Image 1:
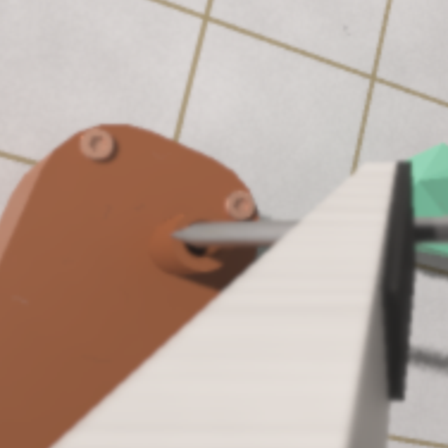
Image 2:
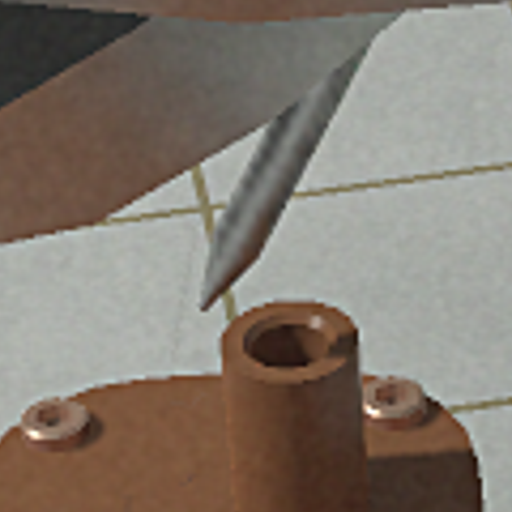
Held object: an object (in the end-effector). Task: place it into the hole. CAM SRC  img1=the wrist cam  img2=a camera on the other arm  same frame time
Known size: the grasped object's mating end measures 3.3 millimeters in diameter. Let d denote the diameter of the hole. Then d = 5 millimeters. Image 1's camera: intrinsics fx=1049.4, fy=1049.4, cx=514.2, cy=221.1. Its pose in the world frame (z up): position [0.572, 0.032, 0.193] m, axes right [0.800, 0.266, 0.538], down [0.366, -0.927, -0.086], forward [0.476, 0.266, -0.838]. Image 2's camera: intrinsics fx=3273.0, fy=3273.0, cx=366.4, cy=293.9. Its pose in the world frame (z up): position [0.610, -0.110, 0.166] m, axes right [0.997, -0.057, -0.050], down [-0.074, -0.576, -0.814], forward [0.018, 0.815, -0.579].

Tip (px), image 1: [172, 235]
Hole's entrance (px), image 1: [203, 240]
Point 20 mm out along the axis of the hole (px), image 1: [249, 229]
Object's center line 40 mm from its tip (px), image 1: [423, 230]
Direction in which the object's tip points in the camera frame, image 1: [-0.89, 0.02, 0.45]
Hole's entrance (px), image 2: [289, 340]
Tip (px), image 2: [201, 309]
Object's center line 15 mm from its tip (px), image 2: [307, 108]
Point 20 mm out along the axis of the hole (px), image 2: [268, 70]
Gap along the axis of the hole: 4.0 mm
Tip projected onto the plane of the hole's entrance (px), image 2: [207, 361]
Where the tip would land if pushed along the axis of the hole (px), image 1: [164, 237]

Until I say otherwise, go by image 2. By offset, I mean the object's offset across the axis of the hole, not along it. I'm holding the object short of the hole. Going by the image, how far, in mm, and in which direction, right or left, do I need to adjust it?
5.3 mm, right

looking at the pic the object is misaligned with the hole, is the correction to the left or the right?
to the right

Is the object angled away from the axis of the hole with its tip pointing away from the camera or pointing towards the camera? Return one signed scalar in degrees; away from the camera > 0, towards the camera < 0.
-8

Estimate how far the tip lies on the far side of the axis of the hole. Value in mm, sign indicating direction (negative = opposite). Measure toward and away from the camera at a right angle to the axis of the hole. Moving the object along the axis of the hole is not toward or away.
-1.5

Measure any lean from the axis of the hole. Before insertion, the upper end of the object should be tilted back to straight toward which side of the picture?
Left

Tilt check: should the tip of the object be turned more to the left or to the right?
right
